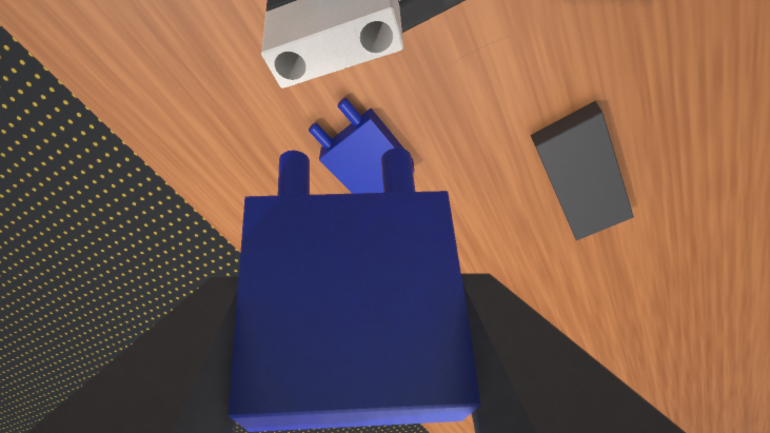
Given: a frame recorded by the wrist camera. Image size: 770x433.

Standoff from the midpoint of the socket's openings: 29.4 mm
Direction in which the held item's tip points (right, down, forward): [-0.05, -0.91, 0.42]
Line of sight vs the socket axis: 35°
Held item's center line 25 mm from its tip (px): (349, 257)

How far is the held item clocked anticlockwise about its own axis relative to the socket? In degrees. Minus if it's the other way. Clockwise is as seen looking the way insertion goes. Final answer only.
-19

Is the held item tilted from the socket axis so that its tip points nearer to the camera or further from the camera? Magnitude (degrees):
0°
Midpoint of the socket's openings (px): (332, 52)
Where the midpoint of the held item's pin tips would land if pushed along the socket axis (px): (344, 65)

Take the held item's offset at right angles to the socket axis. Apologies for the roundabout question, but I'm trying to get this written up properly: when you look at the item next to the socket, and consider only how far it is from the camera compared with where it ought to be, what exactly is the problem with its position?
It's too far from the camera
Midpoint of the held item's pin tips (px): (345, 158)

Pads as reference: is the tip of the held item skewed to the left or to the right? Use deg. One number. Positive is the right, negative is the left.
-1
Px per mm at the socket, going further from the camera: 3.9
